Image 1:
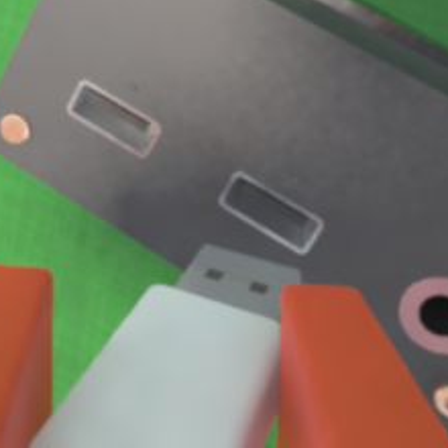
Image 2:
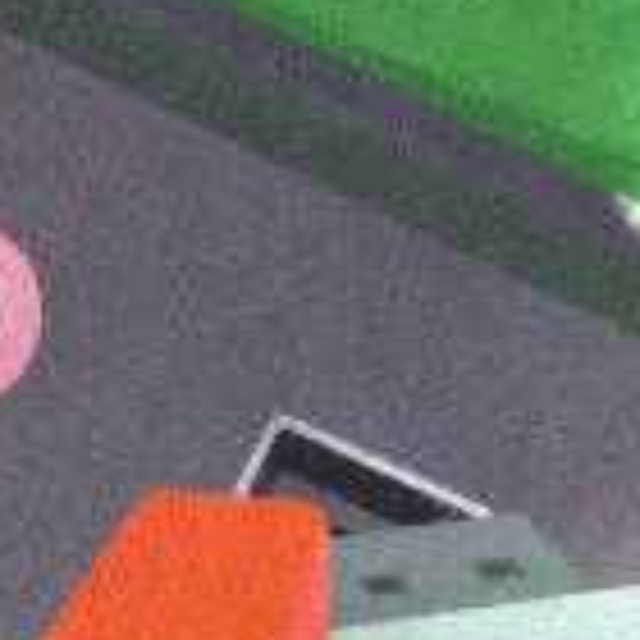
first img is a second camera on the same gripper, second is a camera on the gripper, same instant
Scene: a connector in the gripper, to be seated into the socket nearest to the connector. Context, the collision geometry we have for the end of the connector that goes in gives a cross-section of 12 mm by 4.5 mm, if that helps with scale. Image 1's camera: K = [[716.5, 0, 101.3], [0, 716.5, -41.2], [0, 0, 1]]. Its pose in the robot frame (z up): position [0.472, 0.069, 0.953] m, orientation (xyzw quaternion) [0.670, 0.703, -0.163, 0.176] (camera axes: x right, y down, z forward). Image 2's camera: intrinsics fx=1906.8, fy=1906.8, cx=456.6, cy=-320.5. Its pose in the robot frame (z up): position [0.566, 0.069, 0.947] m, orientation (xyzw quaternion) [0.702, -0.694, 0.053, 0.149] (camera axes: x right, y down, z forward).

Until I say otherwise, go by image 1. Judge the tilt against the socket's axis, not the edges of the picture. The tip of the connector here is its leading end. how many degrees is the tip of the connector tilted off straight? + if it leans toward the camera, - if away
+5°
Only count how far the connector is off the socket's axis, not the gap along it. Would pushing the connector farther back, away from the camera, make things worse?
Yes
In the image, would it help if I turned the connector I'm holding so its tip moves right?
No
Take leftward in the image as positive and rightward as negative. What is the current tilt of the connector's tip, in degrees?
-13°
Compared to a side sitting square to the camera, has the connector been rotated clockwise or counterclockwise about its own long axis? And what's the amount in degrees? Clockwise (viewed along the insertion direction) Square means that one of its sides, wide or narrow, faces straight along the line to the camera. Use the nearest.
24° counterclockwise
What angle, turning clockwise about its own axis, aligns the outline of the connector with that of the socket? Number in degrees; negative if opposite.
+26
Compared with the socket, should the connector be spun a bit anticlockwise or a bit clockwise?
clockwise
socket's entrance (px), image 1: (270, 212)
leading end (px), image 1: (251, 272)
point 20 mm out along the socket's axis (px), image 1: (260, 295)
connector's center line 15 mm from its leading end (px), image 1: (206, 350)
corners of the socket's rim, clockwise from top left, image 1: (238, 174), (320, 223), (302, 250), (221, 202)
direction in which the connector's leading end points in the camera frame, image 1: [0.49, -0.17, 0.86]
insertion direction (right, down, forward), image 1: [0.28, -0.12, 0.95]
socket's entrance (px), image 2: (363, 512)
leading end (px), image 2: (406, 574)
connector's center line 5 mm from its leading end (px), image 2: (437, 621)
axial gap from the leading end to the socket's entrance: 11.4 mm
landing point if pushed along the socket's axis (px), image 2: (394, 466)
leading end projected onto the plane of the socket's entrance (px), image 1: (257, 227)
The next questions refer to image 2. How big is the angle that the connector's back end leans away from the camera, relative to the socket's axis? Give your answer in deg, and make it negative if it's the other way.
-2
